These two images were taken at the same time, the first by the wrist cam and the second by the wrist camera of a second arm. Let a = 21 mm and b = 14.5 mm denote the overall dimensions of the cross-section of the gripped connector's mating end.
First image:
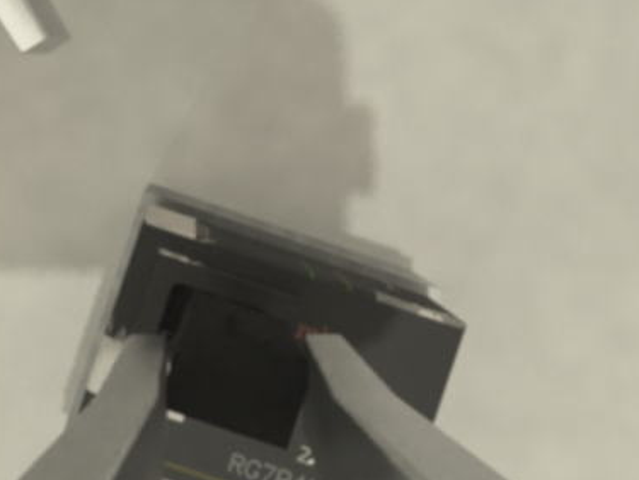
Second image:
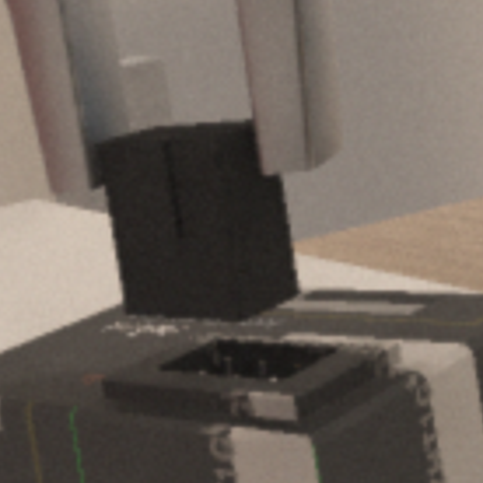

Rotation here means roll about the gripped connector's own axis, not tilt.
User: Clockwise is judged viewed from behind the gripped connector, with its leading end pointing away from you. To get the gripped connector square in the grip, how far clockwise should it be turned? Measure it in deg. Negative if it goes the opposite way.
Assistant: -19

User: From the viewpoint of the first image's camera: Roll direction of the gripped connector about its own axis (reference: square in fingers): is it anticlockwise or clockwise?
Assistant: Clockwise

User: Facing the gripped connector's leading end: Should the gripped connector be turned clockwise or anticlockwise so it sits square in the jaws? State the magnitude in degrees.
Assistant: 19 deg clockwise

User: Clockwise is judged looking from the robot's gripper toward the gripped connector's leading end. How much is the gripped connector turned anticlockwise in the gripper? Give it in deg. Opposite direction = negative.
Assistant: -19
